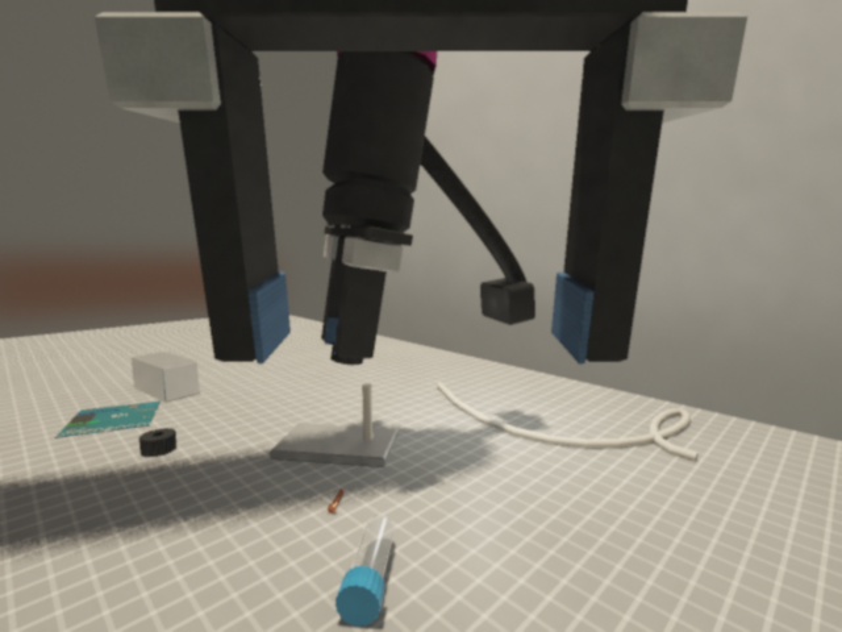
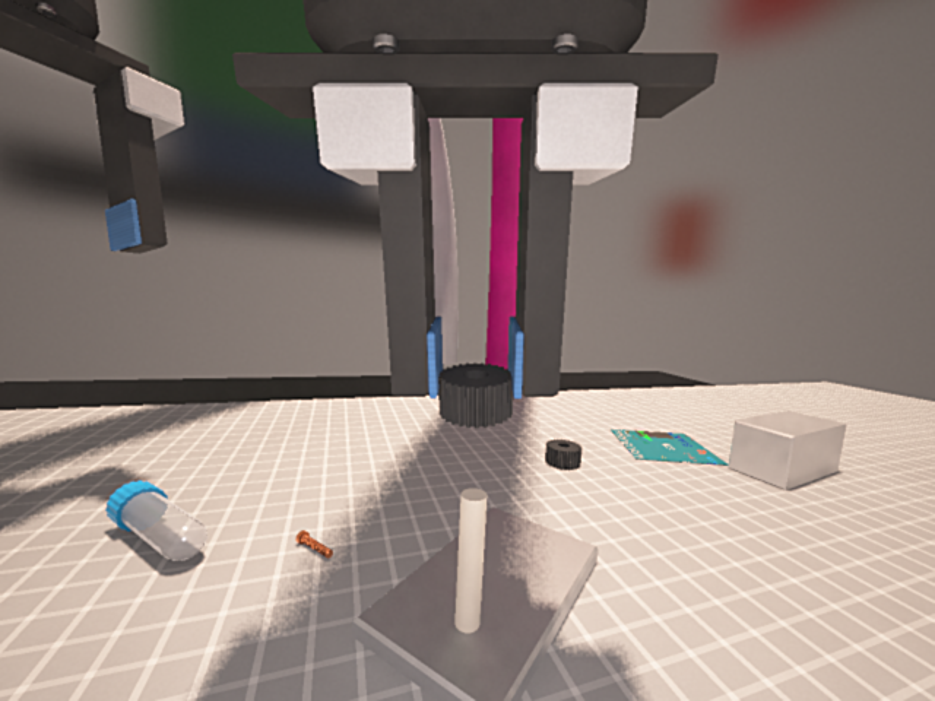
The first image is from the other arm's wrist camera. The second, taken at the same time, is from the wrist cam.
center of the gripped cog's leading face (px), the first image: [346, 360]
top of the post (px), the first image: [367, 385]
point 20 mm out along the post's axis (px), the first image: [366, 355]
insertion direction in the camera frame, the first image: [-0.01, 0.99, 0.15]
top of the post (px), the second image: [473, 494]
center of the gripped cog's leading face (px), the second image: [475, 411]
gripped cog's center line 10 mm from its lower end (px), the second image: [475, 378]
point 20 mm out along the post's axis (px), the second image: [477, 419]
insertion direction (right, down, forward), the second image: [-0.05, 0.99, 0.14]
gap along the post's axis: 18.2 mm
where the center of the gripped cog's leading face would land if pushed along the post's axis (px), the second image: [472, 471]
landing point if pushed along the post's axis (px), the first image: [347, 388]
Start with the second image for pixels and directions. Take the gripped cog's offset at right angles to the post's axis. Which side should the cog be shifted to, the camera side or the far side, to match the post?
The camera side, 13.6 mm.
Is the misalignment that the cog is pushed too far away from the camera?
Yes
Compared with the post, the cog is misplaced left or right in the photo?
Left
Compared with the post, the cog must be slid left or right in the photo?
Right
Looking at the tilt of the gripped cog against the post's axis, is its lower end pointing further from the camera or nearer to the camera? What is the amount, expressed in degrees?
further, 9°
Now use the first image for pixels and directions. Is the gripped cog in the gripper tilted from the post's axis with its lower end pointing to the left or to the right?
left
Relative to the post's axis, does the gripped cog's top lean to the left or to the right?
right
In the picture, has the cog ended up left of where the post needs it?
Yes
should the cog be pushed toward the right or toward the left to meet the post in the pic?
toward the right
